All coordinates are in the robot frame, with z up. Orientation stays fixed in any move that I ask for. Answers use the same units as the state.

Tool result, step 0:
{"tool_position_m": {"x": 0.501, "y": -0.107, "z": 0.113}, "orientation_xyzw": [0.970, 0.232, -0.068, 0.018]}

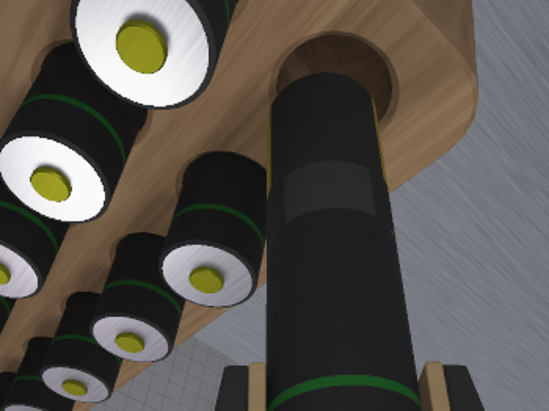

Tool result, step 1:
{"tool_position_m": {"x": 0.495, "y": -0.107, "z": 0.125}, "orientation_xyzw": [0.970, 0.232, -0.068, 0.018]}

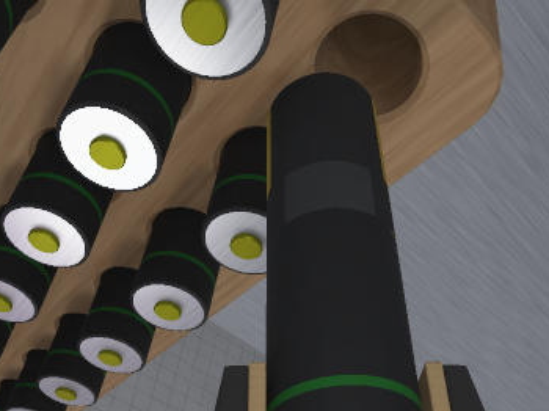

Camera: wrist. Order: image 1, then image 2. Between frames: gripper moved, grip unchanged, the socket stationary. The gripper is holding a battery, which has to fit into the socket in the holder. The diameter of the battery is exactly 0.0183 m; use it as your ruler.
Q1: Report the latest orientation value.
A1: [0.970, 0.232, -0.068, 0.018]
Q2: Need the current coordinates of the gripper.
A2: {"x": 0.495, "y": -0.107, "z": 0.125}
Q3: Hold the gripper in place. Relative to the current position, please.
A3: {"x": 0.000, "y": 0.000, "z": 0.000}
